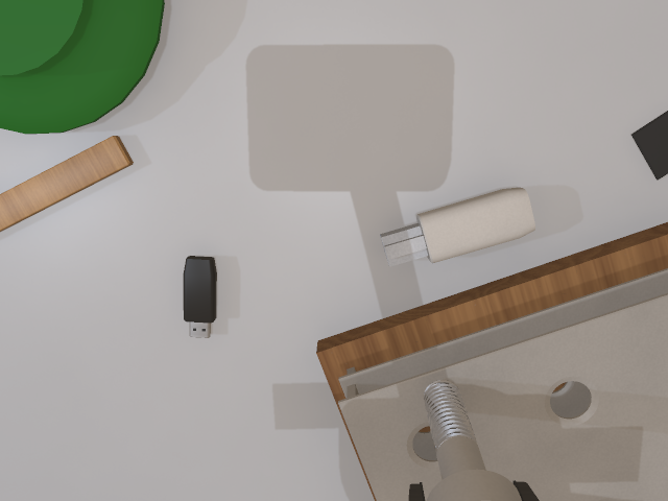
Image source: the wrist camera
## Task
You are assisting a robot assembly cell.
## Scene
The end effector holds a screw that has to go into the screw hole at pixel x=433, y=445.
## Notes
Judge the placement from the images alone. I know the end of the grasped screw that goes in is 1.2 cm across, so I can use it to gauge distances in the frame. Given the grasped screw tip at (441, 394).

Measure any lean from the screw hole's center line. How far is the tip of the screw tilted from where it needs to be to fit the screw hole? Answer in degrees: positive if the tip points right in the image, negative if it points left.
+3°
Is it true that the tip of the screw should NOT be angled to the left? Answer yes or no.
no
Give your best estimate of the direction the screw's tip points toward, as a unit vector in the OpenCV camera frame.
[0.02, -0.35, 0.94]
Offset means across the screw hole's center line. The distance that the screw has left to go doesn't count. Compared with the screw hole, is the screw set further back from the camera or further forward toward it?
Further forward
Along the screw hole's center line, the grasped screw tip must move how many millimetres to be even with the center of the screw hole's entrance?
1 mm
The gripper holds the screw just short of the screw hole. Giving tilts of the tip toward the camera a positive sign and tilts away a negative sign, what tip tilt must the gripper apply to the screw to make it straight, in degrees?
-8°
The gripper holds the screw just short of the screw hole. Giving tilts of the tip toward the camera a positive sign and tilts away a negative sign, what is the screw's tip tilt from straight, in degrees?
+8°
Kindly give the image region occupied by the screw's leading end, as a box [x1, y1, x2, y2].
[423, 379, 459, 409]
